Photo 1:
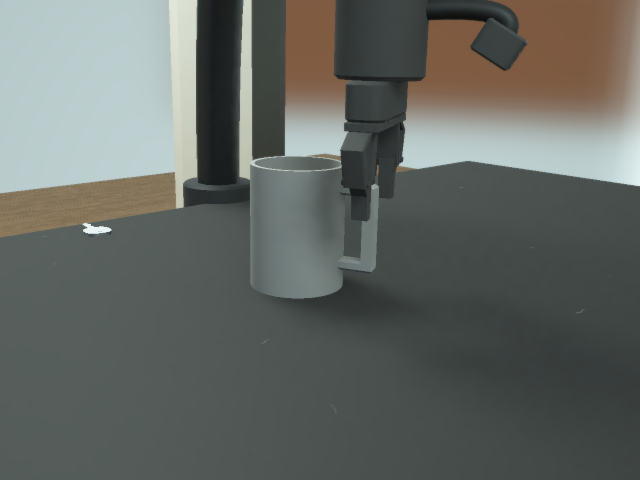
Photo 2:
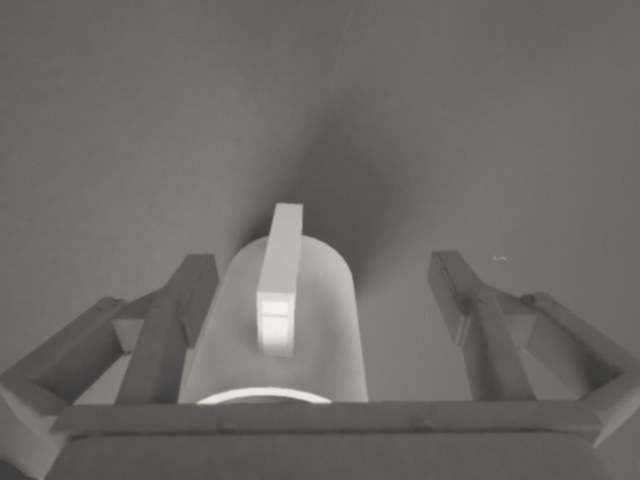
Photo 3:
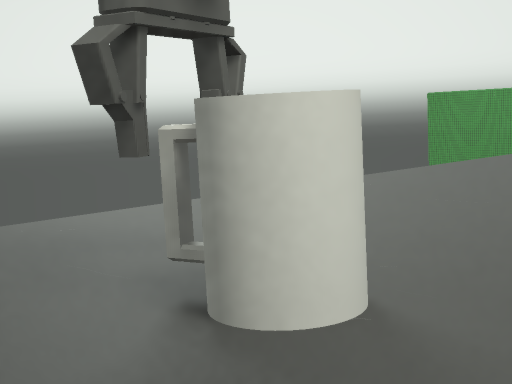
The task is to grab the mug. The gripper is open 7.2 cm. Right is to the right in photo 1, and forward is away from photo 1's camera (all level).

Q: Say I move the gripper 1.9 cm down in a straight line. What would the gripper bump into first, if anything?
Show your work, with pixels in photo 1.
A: Path of the gripper's tip: (373, 207) to (372, 231)
Height above the table: 7.4 cm to 5.5 cm
Nothing is in the way.
Answer: Nothing
